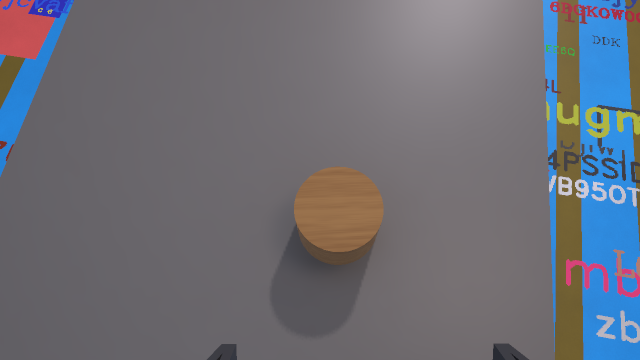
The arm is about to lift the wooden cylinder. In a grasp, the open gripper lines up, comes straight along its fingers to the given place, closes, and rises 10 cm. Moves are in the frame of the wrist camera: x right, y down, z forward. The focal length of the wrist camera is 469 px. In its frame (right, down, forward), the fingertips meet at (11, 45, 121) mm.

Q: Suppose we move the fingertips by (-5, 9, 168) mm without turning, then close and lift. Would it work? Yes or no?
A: No
